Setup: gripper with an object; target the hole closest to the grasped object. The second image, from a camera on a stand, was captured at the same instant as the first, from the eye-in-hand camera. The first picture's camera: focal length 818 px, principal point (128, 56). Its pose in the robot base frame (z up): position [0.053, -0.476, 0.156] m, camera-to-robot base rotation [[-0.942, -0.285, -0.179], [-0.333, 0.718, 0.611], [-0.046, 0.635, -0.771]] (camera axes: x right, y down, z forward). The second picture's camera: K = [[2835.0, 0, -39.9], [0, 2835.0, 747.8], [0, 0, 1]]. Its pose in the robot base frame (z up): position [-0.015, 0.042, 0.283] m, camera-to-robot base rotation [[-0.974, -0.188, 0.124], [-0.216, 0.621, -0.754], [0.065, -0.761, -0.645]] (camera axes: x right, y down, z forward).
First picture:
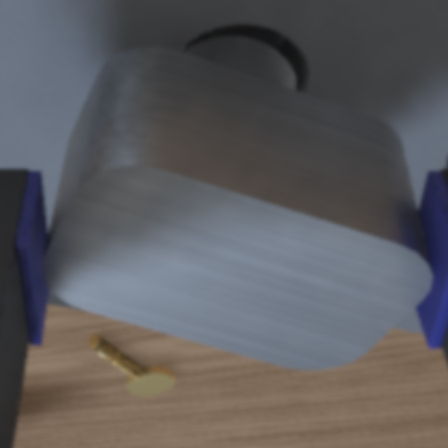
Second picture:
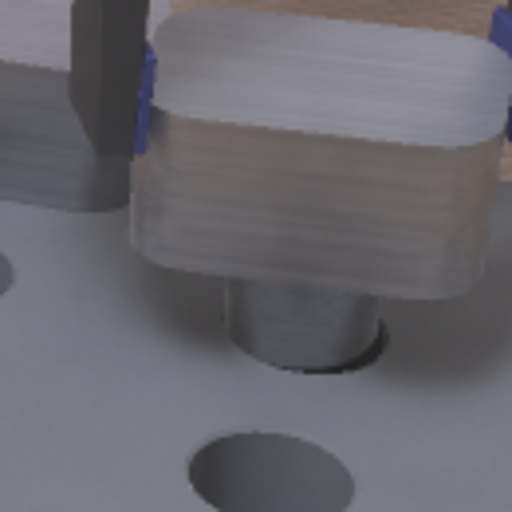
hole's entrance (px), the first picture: (239, 78)
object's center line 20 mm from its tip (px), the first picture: (230, 155)
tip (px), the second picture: (299, 328)
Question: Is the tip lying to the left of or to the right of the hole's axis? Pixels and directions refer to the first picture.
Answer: left
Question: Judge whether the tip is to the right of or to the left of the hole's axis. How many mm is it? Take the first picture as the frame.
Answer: 2 mm left
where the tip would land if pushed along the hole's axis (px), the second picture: (298, 332)
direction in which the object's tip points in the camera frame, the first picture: [0.10, -0.63, 0.77]
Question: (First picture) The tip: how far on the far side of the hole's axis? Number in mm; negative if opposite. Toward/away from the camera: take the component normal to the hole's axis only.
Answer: 1
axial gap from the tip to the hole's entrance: 1 mm
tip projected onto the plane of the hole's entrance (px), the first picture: (230, 81)
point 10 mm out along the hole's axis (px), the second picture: (315, 278)
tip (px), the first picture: (230, 84)
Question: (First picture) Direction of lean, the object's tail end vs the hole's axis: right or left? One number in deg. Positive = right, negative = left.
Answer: -2.9
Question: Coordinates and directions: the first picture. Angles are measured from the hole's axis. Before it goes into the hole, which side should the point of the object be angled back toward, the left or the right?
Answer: It should be angled back toward the left.
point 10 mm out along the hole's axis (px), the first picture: (242, 112)
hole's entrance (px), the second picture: (307, 329)
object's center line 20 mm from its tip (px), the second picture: (310, 225)
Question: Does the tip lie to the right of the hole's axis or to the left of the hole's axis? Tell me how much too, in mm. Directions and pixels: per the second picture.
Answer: 1 mm left
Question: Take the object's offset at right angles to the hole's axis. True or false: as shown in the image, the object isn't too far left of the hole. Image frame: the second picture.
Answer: False
